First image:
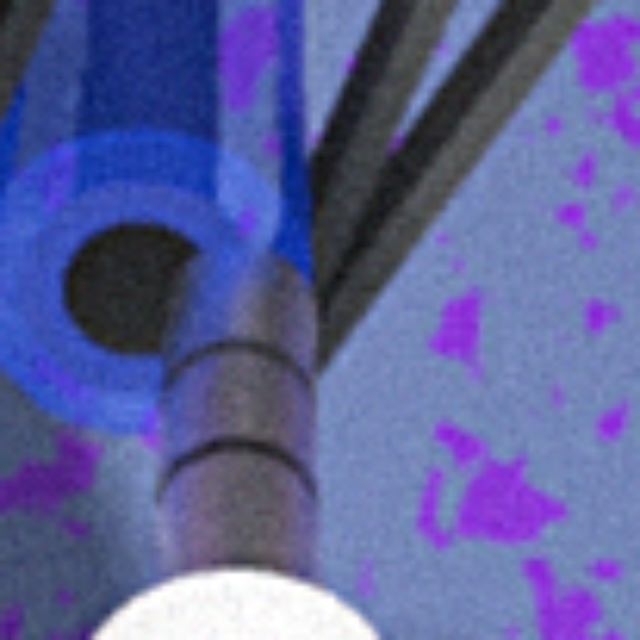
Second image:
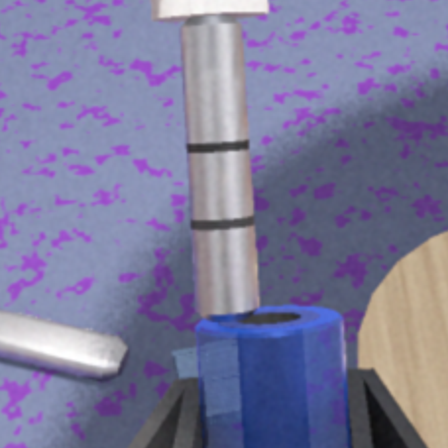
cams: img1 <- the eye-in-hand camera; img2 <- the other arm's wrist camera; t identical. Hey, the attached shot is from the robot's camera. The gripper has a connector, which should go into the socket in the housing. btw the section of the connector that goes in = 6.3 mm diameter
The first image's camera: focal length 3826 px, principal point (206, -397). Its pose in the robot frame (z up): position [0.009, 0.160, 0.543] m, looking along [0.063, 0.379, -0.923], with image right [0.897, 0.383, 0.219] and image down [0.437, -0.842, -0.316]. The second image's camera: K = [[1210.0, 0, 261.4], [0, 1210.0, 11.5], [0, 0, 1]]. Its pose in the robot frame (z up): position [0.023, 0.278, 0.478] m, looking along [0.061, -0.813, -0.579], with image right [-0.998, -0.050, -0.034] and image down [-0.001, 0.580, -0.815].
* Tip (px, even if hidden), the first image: (238, 300)
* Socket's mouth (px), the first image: (139, 289)
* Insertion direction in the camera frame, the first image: [0.01, -0.32, 0.95]
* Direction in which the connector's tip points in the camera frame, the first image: [0.01, -0.32, 0.95]
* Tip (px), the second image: (228, 317)
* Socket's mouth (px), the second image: (268, 318)
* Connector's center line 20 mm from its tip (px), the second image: (216, 116)
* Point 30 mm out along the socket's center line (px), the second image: (250, 21)
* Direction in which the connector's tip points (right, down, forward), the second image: [0.06, 1.00, -0.07]
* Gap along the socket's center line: 0.6 mm
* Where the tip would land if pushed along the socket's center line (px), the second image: (228, 323)
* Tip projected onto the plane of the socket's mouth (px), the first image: (238, 293)
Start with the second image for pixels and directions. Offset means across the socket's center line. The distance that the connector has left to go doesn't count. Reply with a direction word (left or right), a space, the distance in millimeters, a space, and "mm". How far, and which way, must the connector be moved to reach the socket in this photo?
right 4.0 mm
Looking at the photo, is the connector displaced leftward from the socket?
Yes
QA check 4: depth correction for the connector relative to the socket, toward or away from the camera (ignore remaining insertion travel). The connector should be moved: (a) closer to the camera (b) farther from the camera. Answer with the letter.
b
